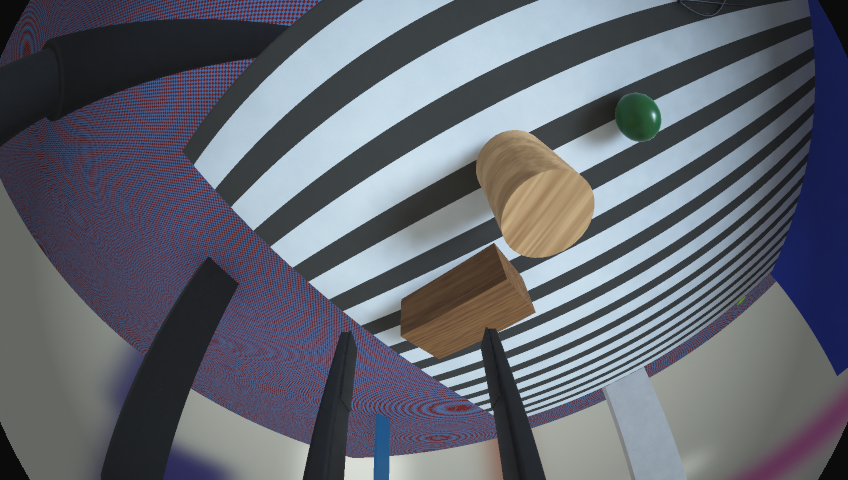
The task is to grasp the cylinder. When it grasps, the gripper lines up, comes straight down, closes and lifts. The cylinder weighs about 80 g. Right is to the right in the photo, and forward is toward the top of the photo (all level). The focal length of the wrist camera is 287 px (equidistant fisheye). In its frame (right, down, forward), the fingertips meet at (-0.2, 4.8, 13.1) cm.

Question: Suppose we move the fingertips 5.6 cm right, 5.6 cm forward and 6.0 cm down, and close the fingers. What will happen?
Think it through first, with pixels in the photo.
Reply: Open fingertips: (462, 176) and (567, 179)
Their height above the table: 3.7 cm
Way in: a finger hits the cylinder at (585, 217).
Answer: A finger hits the cylinder on the way in.
